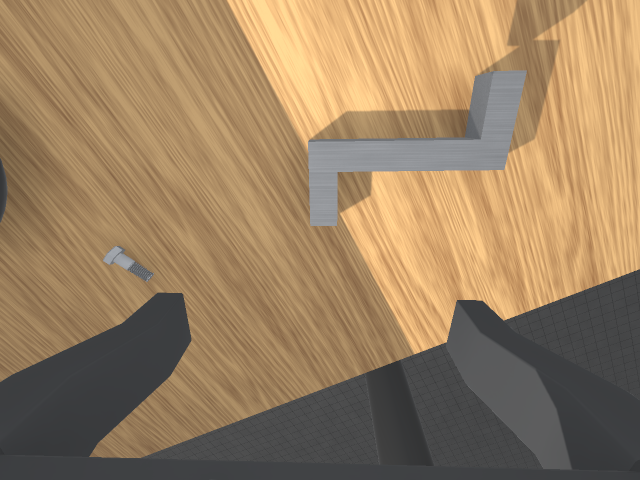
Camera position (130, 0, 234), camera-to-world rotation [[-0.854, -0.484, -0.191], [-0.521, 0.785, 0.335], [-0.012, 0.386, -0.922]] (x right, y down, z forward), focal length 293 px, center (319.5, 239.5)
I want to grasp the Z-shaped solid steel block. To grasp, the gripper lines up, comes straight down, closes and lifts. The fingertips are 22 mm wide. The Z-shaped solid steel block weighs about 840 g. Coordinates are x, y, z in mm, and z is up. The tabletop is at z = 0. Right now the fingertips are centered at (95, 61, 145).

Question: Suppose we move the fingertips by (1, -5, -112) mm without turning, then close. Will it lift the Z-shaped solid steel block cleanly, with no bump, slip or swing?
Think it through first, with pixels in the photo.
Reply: Open fingertips: (254, 214) and (391, 217)
Their height above the table: 33 mm
Way in: clear.
Between the pads: nothing. They close 9 mm short of it.
Answer: No

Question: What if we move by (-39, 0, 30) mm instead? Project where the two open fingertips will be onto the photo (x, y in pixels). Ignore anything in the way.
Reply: (265, 437) and (590, 445)

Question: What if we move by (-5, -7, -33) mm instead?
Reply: (233, 267) and (440, 272)

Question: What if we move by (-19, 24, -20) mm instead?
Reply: (224, 343) and (431, 348)

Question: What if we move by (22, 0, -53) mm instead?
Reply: (191, 235) and (378, 240)
